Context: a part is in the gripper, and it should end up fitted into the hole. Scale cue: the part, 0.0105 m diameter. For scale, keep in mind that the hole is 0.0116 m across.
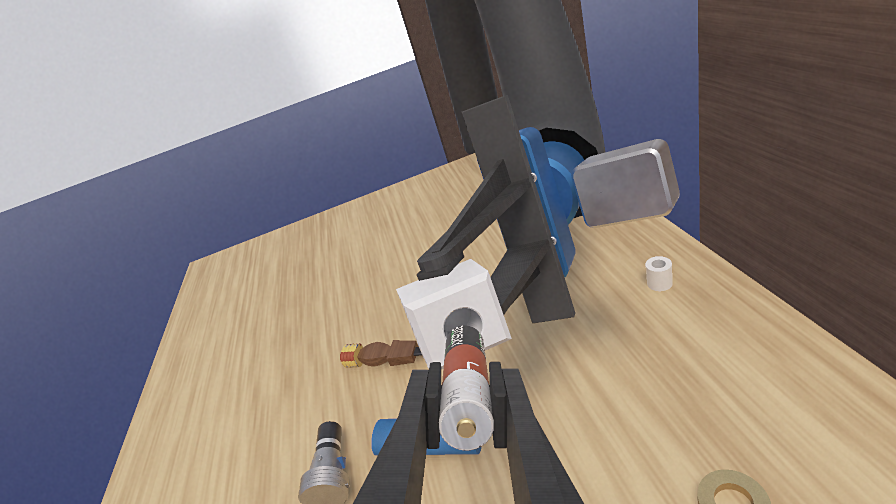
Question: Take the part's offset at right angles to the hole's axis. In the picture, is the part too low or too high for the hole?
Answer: It's too low in the picture.

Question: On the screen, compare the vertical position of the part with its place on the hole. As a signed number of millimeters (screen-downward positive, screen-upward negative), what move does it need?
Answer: -1.7 mm

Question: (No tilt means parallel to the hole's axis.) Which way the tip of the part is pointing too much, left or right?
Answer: It points too much to the right.

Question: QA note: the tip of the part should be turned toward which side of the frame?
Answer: Left

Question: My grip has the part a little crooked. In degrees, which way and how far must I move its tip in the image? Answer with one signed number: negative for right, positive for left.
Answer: 13.7°

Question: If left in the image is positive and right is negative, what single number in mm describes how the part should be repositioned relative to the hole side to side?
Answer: -1.7 mm

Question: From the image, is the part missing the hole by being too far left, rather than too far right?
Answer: Yes
